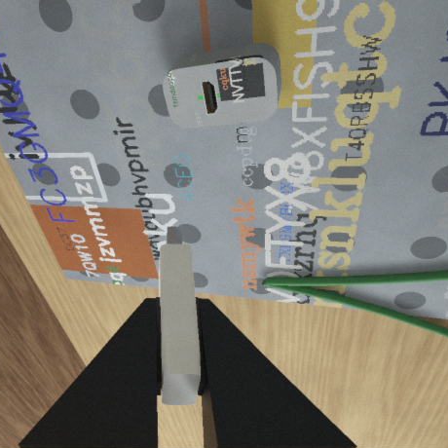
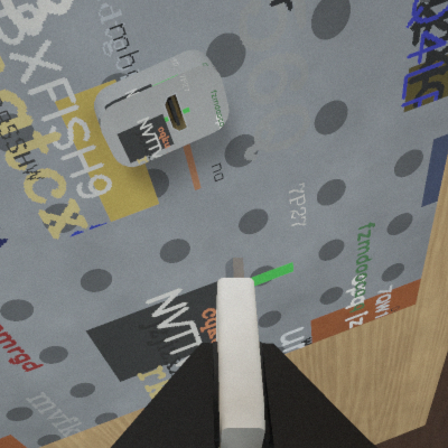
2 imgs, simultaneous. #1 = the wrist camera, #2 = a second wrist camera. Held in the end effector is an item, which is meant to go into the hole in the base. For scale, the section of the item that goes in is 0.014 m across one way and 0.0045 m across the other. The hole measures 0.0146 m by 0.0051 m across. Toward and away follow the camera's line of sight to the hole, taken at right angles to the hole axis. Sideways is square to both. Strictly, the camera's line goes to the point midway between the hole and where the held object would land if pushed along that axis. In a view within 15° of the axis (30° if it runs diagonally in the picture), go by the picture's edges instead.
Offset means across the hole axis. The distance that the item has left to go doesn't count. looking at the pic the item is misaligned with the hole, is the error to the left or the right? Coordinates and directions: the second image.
to the left
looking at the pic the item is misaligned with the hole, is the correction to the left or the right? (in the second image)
to the right
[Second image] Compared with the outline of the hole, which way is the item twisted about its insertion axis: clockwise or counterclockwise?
It's twisted clockwise.
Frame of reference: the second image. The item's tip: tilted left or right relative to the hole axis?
Right
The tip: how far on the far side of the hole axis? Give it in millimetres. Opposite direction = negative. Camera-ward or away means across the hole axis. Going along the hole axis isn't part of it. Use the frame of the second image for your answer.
-3
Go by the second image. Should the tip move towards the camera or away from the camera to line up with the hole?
Away
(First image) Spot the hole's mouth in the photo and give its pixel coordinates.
[210, 97]
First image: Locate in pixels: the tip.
[173, 242]
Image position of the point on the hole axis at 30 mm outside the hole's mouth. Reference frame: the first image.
[194, 134]
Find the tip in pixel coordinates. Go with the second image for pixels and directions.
[233, 275]
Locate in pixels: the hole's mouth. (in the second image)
[175, 114]
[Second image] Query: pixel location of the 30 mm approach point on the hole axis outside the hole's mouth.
[197, 155]
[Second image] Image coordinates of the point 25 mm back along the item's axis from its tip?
[236, 348]
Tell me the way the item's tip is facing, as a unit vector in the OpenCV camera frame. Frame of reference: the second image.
[0.00, -0.77, 0.63]
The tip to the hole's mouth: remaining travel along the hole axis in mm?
90 mm
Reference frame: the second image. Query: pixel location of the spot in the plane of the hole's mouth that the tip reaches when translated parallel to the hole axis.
[155, 115]
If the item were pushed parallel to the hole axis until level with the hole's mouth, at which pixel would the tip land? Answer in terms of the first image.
[227, 101]
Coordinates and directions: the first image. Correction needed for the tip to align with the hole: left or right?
Left
